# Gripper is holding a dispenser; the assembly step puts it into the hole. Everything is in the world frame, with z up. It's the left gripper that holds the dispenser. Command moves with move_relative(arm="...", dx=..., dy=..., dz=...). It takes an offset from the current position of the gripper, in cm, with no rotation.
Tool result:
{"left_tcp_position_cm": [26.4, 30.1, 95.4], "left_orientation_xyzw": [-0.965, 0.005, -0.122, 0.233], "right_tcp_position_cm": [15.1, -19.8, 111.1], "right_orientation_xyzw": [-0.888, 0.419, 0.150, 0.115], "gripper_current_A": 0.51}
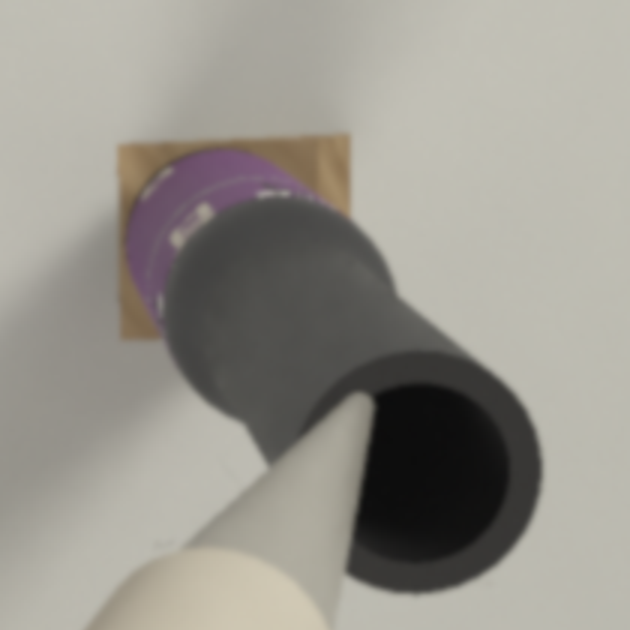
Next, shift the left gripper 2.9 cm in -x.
move_relative(arm="left", dx=-2.9, dy=0.0, dz=0.0)
